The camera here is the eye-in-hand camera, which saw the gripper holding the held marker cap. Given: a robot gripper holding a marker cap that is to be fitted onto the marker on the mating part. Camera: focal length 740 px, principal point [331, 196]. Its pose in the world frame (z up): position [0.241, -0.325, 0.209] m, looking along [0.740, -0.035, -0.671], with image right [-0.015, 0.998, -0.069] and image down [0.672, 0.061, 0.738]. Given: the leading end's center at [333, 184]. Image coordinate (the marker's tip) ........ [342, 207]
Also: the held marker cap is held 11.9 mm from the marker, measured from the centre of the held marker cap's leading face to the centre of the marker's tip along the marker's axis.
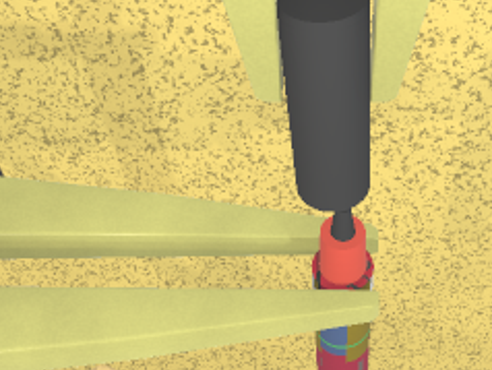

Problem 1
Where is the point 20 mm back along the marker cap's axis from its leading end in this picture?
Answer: [329, 121]
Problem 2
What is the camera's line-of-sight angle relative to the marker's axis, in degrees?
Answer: 39
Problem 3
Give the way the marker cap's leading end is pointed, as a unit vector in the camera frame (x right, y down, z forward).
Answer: [0.04, 0.65, 0.76]
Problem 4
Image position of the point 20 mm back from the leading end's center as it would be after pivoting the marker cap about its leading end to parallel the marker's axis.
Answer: [332, 122]
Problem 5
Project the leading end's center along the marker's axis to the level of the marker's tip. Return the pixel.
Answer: [333, 216]
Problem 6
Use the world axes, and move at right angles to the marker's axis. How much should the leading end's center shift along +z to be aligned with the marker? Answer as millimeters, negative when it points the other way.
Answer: -3.1
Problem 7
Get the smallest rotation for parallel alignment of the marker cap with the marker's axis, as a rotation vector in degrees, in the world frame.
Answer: [0, 1, -2]
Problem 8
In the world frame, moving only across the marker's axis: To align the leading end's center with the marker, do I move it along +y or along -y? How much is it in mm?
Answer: 2.0 mm +y
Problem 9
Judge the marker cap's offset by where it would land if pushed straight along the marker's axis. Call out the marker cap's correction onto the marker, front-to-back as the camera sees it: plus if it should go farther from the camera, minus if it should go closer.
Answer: +3.0 mm
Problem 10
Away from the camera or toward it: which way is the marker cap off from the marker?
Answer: toward
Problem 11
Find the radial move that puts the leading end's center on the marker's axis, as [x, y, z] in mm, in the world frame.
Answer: [-0.2, 2.0, -3.1]
